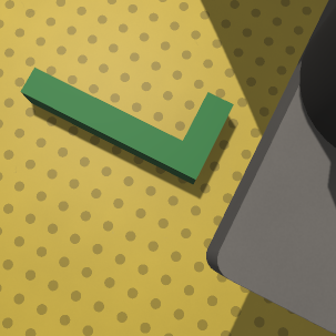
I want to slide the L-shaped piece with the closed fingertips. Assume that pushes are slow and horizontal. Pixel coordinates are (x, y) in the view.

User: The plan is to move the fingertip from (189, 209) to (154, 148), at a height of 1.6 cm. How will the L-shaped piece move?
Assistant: It slides, and turns counterclockwise by about 10° (seen from above).
